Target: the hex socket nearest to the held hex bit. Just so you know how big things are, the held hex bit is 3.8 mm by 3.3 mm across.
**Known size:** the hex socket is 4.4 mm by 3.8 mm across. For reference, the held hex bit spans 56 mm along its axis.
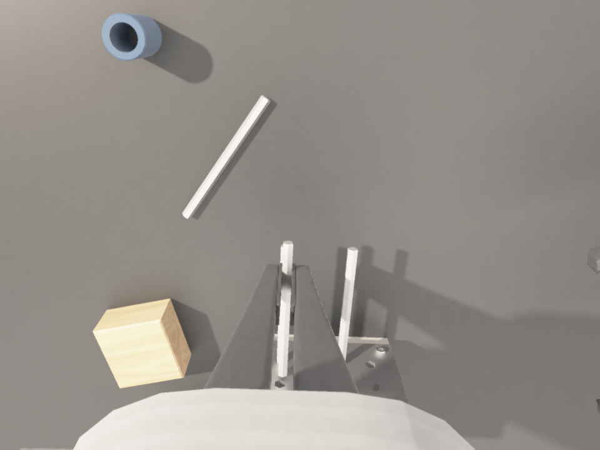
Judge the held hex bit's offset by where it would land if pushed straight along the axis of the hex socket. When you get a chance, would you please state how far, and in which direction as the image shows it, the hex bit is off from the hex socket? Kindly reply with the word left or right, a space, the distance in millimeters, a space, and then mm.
right 1 mm
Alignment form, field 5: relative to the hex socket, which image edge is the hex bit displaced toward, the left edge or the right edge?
Right edge
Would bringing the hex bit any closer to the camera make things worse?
No
